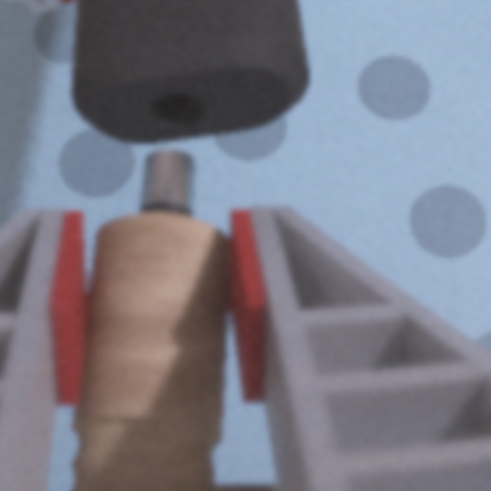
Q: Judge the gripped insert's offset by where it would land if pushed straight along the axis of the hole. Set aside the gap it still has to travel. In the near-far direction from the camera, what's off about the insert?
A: It's too near the camera.

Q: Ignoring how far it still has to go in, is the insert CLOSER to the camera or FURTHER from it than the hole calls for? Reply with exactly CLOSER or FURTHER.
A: CLOSER

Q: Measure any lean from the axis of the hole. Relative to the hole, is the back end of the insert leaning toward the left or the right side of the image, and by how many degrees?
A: Toward the left side, 6 degrees

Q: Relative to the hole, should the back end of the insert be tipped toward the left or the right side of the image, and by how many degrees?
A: Toward the right side, 6 degrees

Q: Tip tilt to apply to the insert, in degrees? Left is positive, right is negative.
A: +6°

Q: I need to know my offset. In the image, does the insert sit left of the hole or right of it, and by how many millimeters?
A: Left of it, 0.7 mm

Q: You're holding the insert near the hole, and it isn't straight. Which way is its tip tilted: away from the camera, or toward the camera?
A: toward
